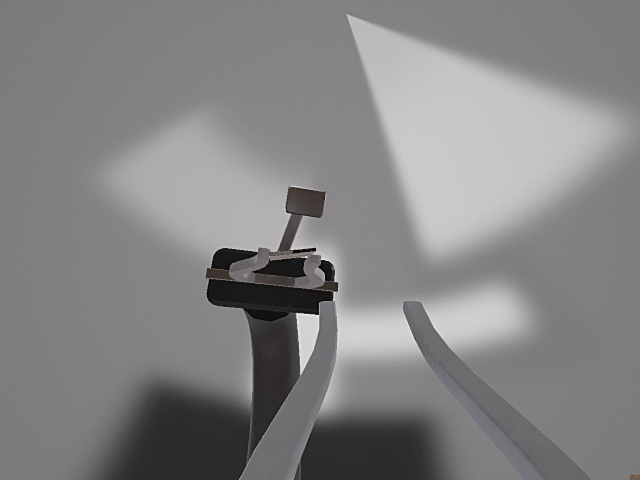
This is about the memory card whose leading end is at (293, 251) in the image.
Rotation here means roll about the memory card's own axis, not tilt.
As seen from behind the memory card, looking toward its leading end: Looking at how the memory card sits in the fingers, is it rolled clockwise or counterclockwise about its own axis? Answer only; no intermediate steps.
clockwise

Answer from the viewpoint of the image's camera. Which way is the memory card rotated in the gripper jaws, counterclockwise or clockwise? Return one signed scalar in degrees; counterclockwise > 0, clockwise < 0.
13.0

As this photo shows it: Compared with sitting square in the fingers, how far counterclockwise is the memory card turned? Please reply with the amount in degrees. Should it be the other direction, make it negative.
13.0
